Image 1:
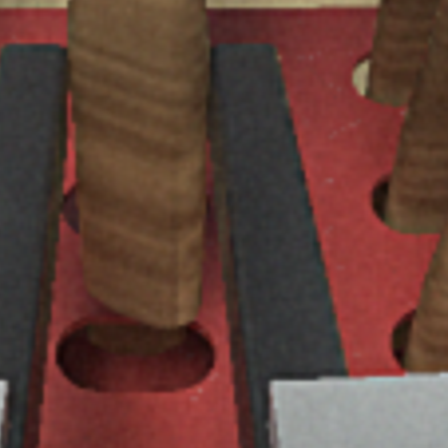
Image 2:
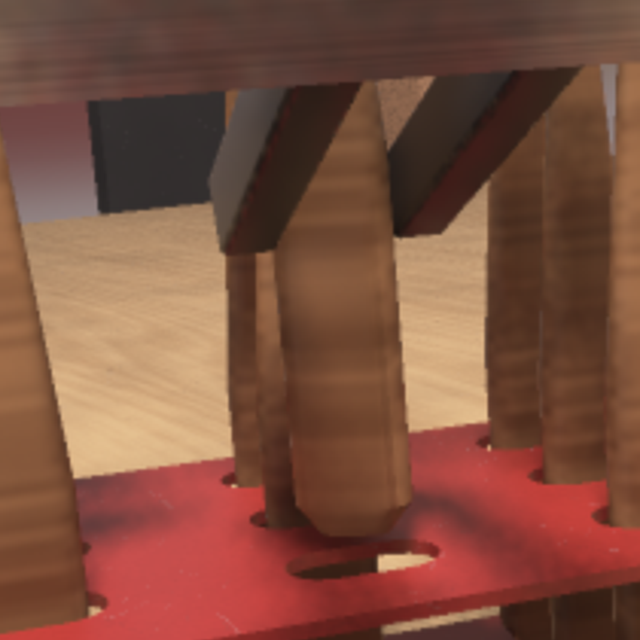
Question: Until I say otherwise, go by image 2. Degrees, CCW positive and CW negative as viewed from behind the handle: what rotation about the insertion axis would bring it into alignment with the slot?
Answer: 27°
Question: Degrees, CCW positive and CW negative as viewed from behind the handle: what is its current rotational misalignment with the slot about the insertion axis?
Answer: -27°
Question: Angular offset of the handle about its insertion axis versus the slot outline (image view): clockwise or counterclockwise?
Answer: clockwise
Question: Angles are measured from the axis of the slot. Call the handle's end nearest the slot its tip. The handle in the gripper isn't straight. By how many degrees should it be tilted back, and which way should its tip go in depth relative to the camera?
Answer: 2°, tip toward the camera
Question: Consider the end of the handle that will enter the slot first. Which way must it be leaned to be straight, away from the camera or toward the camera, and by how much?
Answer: Toward the camera, 2°
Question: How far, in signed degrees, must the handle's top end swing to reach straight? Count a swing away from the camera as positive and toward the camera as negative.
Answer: +2°
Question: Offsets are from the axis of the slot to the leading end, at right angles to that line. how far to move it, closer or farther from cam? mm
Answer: closer, 5.7 mm
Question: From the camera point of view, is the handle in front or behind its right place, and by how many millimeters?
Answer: Behind, 5.7 mm
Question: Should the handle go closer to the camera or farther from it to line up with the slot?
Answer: Closer
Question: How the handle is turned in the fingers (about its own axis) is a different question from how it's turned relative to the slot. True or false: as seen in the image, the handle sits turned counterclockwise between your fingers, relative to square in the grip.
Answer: False
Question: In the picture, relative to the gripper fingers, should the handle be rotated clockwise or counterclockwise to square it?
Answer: It should be rotated counterclockwise.
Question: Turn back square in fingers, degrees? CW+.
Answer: -27°
